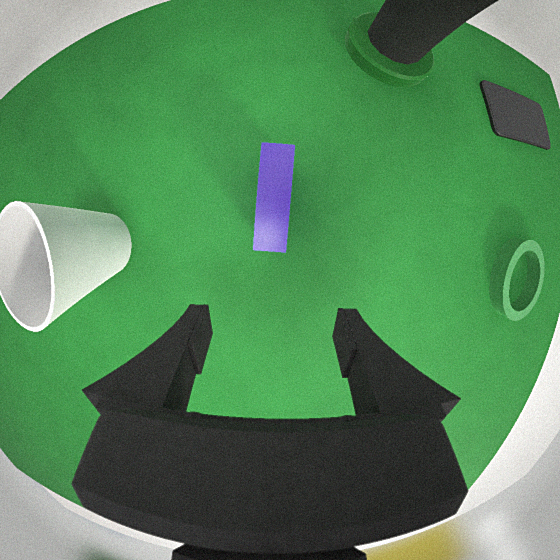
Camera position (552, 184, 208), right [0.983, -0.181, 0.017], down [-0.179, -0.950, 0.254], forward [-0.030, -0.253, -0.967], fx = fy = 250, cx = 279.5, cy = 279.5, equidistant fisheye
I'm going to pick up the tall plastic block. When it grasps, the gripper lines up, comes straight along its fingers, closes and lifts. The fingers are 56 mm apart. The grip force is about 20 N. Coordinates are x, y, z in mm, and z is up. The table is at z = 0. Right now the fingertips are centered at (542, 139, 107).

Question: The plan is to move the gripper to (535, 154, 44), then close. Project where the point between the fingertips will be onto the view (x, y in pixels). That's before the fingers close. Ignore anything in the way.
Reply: (259, 264)

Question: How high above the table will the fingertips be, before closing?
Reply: 44 mm

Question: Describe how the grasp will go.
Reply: The fingers miss it, and close on air.

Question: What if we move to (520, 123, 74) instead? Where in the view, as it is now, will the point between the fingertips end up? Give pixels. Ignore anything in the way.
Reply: (241, 329)

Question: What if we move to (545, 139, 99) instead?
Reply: (278, 314)
